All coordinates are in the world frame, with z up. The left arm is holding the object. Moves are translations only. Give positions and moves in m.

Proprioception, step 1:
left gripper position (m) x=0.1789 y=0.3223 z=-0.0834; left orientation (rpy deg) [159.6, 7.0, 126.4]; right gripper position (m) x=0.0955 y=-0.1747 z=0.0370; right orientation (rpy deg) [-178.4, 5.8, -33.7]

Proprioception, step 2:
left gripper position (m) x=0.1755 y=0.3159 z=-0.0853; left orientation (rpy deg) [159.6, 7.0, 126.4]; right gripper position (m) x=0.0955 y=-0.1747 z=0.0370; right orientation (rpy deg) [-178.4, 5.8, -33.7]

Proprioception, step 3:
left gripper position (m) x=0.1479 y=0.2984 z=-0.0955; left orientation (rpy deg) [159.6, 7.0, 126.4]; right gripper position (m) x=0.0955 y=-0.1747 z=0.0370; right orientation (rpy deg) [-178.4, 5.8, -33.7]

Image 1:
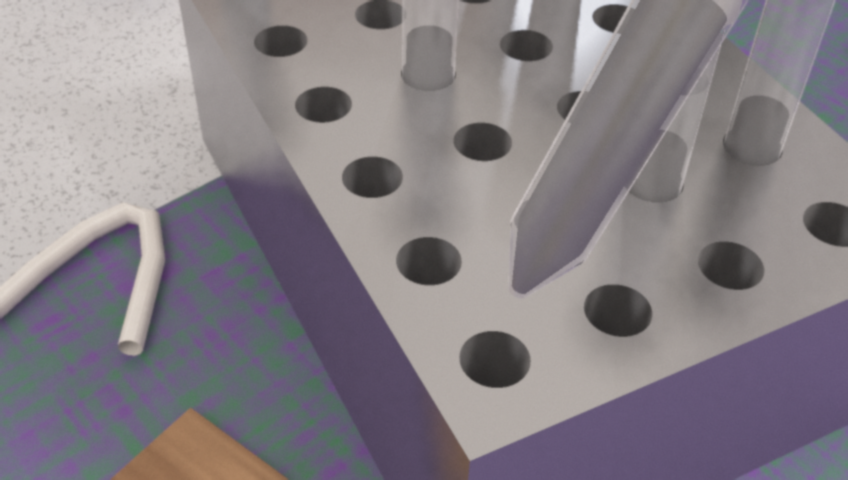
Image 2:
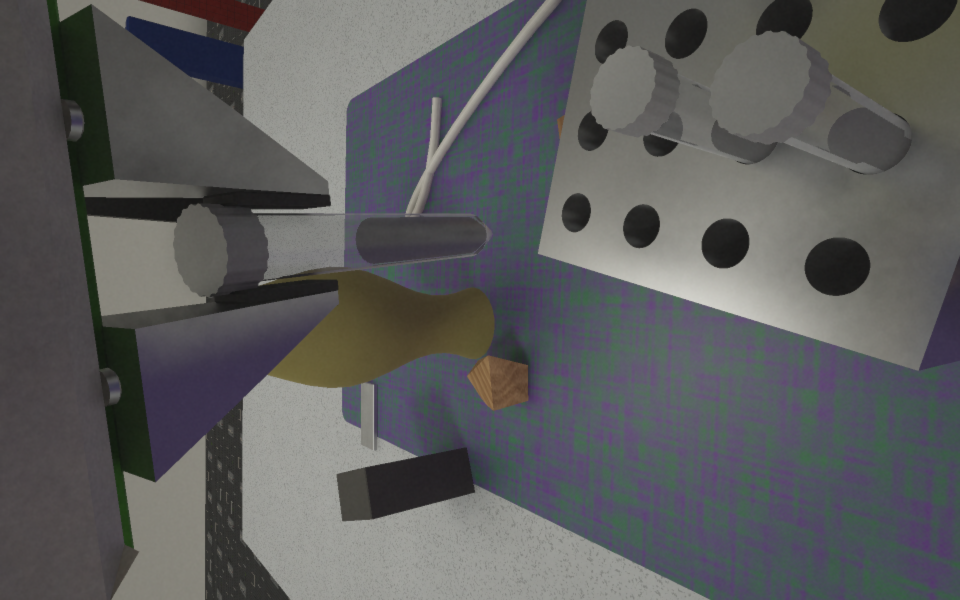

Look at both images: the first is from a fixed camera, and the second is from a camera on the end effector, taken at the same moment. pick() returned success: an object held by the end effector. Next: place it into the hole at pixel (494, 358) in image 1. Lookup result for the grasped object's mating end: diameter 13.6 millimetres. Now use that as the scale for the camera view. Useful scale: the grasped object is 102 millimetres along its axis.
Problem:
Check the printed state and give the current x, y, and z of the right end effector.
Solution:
x=0.0955 y=-0.1747 z=0.0370

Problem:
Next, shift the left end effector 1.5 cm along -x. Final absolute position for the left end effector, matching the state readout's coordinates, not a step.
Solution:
x=0.1329 y=0.2984 z=-0.0955

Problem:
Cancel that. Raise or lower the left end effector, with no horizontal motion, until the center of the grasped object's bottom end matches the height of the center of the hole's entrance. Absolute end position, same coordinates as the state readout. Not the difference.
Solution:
x=0.1479 y=0.2984 z=-0.1303
